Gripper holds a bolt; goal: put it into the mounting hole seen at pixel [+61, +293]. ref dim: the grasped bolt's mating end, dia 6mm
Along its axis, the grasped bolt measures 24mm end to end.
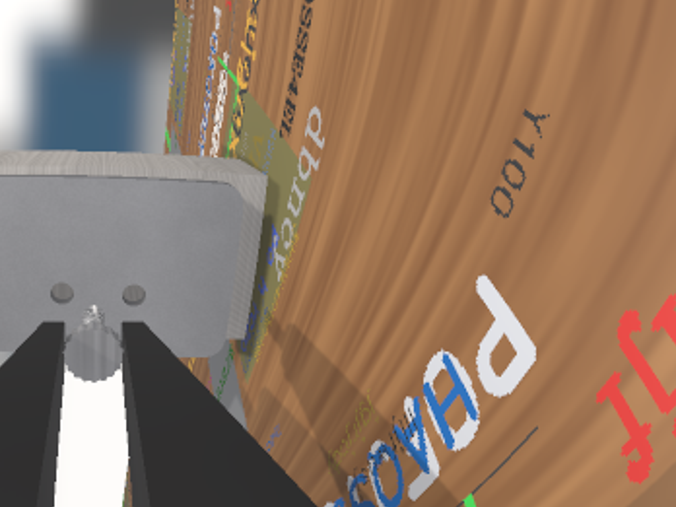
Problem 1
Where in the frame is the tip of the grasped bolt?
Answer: [93, 314]
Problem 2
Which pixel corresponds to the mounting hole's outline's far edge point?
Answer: [60, 304]
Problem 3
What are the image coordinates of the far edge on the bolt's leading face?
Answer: [91, 324]
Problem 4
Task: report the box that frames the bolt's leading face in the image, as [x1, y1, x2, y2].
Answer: [82, 305, 103, 324]
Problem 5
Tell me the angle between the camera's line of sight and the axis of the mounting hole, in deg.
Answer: 24
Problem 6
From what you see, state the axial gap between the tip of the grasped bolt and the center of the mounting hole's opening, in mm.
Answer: 9.2
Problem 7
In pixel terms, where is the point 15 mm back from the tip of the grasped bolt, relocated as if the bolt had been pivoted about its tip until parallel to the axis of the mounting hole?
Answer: [91, 340]
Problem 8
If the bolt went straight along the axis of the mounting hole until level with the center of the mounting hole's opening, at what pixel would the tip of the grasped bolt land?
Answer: [93, 301]
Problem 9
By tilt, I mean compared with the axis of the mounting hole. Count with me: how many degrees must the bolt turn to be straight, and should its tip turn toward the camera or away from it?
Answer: 2 degrees, toward the camera.
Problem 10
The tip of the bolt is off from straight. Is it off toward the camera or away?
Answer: away
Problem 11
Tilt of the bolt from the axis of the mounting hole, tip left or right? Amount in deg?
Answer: 1° left
